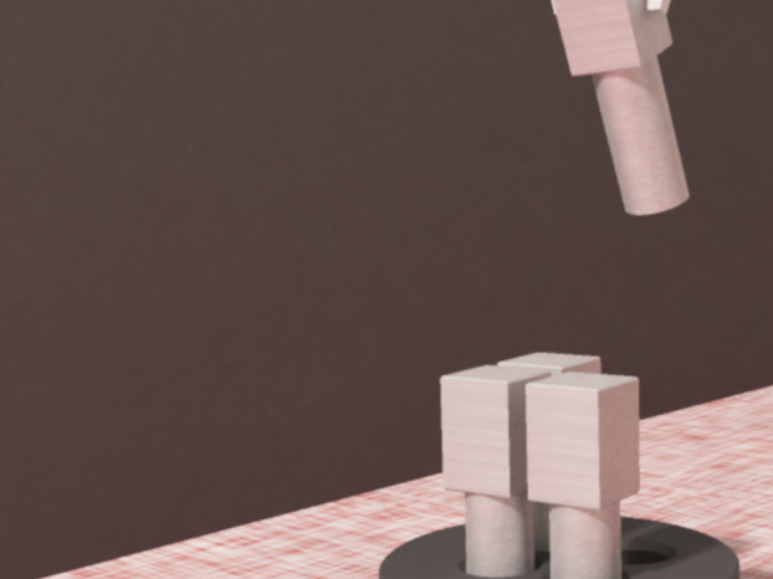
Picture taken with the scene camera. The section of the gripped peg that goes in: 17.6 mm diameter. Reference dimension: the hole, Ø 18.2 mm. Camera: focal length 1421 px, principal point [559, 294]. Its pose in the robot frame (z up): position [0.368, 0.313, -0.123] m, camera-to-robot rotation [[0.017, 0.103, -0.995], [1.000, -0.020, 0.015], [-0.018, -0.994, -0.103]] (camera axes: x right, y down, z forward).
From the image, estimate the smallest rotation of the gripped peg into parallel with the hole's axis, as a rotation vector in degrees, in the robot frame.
[-14, -14, 0]
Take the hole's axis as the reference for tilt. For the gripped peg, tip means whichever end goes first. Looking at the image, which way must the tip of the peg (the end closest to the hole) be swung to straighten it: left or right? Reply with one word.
left
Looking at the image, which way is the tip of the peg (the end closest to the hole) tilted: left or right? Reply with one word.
right
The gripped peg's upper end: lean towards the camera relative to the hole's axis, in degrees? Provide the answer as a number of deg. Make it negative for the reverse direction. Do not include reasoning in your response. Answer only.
16
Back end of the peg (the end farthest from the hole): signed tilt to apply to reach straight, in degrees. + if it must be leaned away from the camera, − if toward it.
16°
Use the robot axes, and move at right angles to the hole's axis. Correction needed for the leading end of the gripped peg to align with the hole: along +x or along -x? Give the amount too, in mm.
+x, 18.9 mm
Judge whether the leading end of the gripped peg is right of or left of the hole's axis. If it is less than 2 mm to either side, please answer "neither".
Right
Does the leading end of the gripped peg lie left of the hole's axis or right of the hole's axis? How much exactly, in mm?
Right, 7.0 mm
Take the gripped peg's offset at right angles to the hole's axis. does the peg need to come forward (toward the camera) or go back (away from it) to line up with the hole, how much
forward, 19.4 mm
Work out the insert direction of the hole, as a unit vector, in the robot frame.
[0.00, 0.00, -1.00]
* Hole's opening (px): [635, 552]
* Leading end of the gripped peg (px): [657, 202]
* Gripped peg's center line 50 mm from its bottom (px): [613, 23]
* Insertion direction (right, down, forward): [0.02, 0.99, 0.10]
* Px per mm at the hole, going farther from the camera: 1.1
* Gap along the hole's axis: 91.7 mm
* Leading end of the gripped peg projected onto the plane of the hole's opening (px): [660, 532]
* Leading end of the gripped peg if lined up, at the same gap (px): [630, 205]
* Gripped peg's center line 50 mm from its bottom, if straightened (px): [655, 15]
